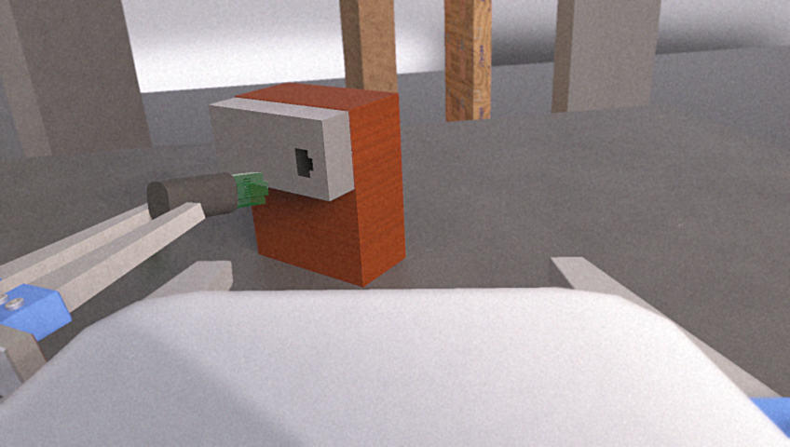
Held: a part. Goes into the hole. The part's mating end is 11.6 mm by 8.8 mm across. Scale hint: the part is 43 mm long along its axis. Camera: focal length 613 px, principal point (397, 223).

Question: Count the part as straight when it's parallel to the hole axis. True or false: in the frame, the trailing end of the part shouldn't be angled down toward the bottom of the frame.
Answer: False
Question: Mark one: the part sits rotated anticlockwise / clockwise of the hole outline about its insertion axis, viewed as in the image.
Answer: anticlockwise
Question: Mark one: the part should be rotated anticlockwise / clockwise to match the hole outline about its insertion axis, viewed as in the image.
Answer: clockwise
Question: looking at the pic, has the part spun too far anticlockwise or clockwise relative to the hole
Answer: anticlockwise
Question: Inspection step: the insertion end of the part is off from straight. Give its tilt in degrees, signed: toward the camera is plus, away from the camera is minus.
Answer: -4.6°
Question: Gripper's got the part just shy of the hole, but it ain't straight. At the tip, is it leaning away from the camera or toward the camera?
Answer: Away
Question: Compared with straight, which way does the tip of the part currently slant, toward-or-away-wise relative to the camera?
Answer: Away from the camera
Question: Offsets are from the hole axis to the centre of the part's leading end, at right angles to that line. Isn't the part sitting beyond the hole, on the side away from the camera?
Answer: No
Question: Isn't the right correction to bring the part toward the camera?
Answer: No
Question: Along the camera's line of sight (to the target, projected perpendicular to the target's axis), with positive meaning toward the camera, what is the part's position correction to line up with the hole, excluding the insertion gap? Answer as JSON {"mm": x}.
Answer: {"mm": -5}
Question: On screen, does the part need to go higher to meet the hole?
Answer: Yes
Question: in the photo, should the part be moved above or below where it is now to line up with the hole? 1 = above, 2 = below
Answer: 1
